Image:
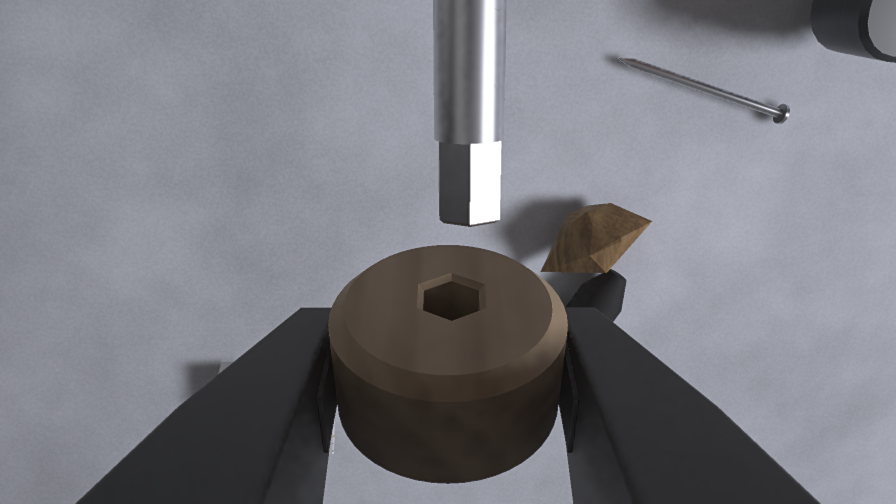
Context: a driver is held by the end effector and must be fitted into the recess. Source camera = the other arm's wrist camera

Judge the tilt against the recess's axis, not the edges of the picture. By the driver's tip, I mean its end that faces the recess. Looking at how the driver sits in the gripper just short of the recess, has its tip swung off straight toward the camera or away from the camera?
Its tip has swung 17° toward the camera.

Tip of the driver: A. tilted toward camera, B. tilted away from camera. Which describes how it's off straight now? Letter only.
A

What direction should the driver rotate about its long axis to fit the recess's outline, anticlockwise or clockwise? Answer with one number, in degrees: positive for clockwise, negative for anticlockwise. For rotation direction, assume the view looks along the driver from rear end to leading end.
+2

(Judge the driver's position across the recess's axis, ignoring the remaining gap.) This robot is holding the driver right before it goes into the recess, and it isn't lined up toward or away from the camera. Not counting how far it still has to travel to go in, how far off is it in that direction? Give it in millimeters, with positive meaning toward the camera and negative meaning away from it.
+1.2 mm
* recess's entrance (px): [451, 295]
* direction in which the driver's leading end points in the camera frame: [0.00, 0.95, 0.30]
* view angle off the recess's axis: 52°
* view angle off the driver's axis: 75°
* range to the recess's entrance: 10.0 cm
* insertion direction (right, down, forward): [0.00, 0.83, 0.56]
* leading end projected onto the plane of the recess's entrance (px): [466, 301]
